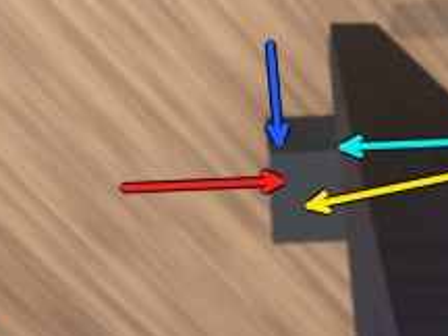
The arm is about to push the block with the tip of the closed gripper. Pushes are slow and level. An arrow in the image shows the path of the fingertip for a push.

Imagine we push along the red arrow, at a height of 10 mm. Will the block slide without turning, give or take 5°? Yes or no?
Yes
